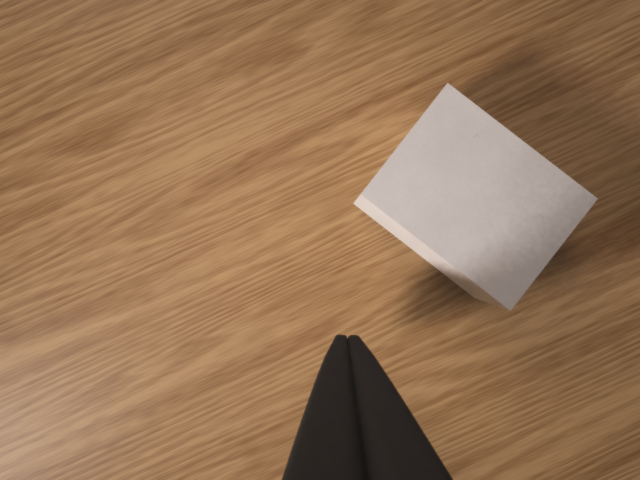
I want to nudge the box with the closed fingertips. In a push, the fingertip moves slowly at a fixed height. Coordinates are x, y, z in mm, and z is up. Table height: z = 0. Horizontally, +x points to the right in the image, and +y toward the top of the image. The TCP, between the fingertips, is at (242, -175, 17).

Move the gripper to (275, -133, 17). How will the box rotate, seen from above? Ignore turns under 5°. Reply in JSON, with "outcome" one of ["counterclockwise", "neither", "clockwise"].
{"outcome": "neither"}

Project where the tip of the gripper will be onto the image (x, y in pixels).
(443, 232)

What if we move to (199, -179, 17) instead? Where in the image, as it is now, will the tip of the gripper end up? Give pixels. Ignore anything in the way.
(222, 366)

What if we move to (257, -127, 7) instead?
(385, 215)
